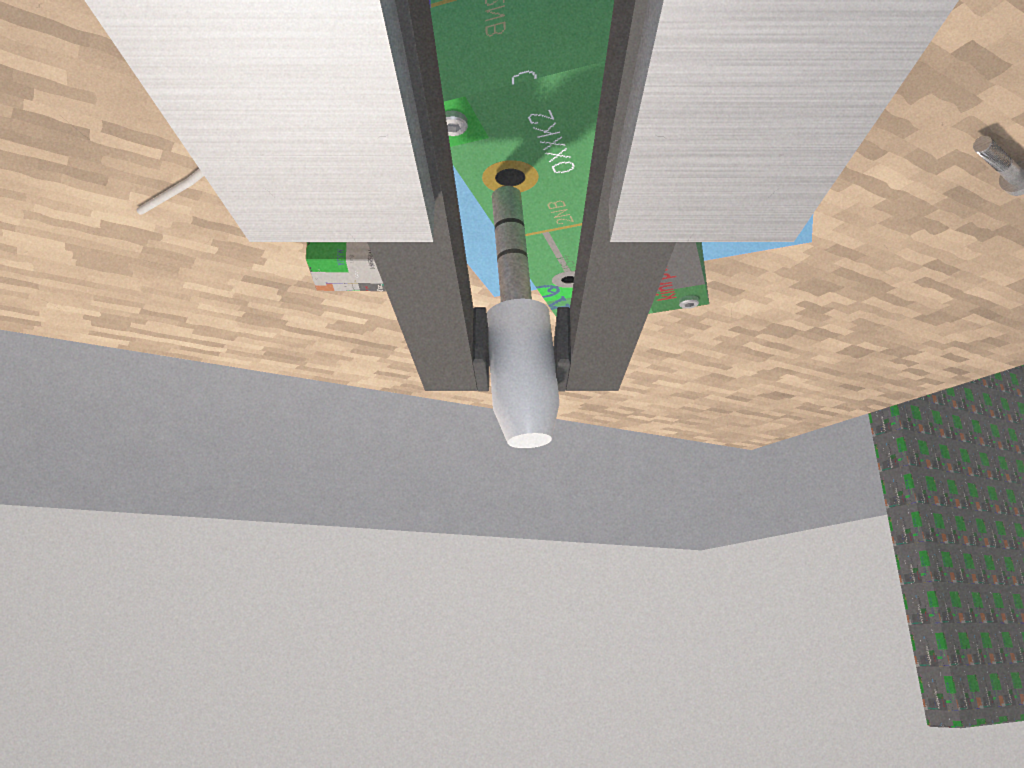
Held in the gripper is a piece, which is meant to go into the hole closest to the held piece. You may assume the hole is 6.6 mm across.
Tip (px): [506, 191]
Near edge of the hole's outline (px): [510, 168]
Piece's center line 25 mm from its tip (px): [515, 292]
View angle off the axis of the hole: 55 degrees
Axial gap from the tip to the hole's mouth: 3.6 mm
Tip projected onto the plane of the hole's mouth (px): [505, 177]
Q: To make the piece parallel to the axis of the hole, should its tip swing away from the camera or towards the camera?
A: Towards
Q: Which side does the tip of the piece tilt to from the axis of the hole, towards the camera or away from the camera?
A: Away
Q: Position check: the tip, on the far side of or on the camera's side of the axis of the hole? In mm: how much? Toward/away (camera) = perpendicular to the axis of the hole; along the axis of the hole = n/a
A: 0.1 mm to the camera's side
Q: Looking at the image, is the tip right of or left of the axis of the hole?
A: Left
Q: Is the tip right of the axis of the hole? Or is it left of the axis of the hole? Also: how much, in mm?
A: 1.0 mm left
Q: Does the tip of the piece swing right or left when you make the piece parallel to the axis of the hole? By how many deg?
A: 3 degrees right
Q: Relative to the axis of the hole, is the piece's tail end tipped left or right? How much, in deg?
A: 3 degrees right
